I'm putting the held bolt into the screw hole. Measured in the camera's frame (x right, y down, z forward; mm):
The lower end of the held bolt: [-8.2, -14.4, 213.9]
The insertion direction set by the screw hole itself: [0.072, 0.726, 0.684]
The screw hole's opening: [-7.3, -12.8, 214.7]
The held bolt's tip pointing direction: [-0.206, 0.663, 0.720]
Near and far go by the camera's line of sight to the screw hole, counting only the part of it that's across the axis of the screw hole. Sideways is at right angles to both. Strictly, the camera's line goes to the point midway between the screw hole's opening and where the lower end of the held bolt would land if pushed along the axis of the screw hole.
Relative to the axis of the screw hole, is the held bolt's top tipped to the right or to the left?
Right

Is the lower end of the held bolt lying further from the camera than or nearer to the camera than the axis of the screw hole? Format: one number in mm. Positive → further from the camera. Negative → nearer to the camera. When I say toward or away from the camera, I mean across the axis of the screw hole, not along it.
+0.6

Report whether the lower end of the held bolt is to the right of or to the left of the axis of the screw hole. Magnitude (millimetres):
Left, 0.7 mm

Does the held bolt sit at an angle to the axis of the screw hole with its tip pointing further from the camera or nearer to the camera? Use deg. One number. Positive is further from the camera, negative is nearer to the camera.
+5.8
